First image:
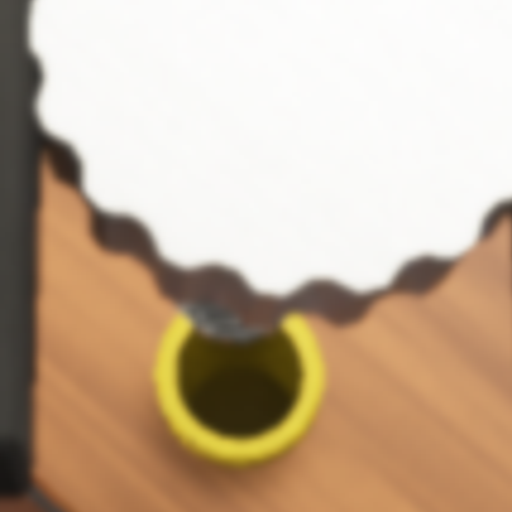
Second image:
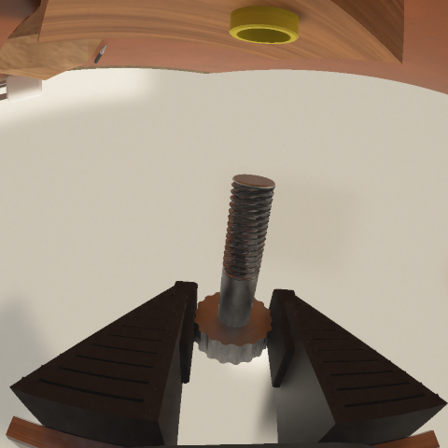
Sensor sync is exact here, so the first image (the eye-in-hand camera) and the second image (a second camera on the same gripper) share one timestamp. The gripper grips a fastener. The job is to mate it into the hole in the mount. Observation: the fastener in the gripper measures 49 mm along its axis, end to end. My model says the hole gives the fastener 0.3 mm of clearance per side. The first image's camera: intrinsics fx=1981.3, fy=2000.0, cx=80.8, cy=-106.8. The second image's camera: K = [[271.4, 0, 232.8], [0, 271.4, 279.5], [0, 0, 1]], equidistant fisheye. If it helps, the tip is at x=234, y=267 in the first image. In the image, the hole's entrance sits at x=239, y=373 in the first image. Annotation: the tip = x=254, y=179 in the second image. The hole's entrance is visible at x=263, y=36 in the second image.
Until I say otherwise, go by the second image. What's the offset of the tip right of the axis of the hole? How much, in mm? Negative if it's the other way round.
0
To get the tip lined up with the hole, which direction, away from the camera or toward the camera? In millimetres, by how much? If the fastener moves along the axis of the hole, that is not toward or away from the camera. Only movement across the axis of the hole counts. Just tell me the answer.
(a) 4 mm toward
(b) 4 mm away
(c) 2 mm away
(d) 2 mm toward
d
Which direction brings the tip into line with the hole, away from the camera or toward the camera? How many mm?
Toward, 2 mm
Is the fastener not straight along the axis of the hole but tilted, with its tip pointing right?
Yes
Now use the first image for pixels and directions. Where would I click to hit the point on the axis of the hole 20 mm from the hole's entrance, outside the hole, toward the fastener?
x=236, y=326
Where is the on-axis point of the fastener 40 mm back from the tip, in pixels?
x=282, y=79
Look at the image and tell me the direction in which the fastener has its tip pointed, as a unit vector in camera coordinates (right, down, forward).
[0.01, 0.39, 0.92]
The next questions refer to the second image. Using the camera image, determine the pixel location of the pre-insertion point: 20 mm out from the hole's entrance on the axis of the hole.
x=258, y=127
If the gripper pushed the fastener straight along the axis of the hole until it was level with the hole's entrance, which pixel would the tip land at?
x=262, y=38
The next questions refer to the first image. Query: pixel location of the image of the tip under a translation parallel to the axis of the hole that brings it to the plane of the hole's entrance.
x=238, y=352
